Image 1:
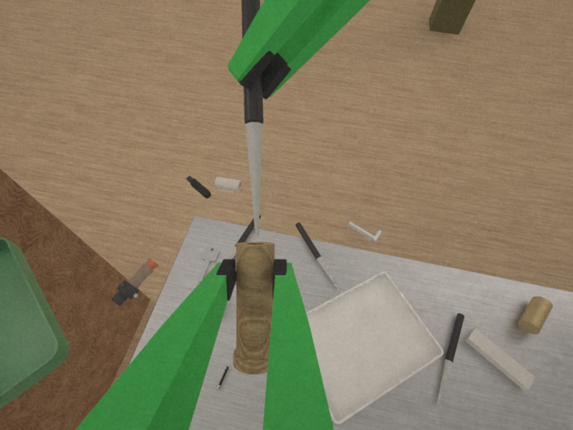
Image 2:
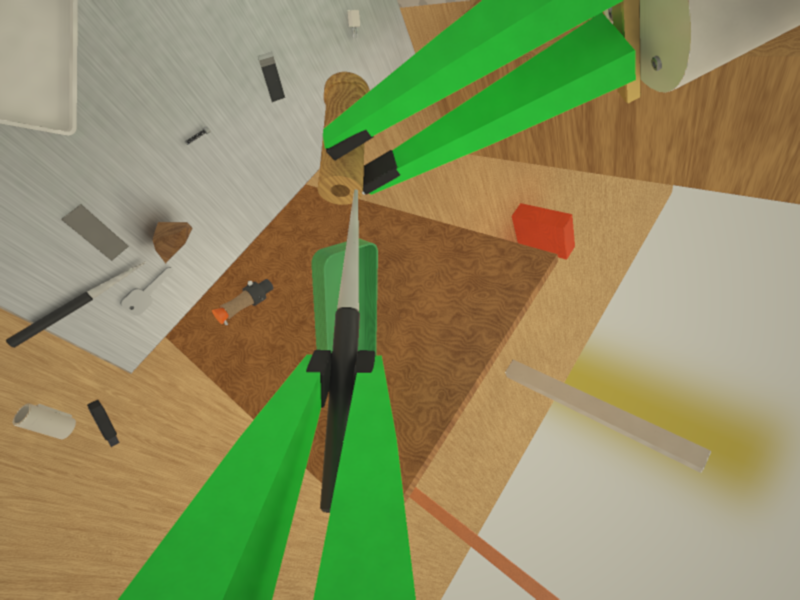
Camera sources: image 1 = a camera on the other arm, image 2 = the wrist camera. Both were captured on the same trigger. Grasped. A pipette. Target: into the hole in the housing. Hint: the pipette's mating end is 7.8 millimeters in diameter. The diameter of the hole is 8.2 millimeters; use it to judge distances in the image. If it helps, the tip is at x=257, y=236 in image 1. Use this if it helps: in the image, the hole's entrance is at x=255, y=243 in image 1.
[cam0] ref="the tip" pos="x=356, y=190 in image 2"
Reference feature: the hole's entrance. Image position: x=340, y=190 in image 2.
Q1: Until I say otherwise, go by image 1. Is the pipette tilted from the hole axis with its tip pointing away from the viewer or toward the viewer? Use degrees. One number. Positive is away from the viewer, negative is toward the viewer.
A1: -2.2
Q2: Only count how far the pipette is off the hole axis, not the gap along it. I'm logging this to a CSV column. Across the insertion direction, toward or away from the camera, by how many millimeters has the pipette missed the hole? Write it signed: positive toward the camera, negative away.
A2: 9
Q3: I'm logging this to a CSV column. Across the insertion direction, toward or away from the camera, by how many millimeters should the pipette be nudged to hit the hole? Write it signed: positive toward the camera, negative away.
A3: -9
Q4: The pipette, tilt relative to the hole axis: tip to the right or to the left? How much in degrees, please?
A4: 1.5° right
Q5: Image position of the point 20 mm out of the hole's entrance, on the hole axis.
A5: x=255, y=203
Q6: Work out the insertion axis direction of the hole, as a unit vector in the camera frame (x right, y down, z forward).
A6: [0.00, 1.00, 0.01]
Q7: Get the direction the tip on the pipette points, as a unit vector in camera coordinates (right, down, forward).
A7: [0.03, 1.00, -0.02]
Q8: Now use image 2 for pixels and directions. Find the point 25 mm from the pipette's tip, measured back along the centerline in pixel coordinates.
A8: x=352, y=244
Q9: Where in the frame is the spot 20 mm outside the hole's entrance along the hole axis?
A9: x=337, y=231
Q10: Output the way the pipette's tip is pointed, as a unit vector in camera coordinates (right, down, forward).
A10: [0.02, -0.93, 0.37]
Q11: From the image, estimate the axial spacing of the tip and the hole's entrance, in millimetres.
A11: 4
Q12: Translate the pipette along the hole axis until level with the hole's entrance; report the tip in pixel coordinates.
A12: x=356, y=182
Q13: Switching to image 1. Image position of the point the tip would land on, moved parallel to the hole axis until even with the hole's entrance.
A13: x=257, y=245
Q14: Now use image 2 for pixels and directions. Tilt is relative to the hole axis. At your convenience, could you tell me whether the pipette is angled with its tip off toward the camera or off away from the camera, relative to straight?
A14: Toward
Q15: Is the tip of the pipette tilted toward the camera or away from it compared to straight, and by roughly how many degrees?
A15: Toward the camera, 2.6°
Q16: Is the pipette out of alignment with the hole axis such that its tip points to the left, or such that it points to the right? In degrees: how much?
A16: 0.7° right
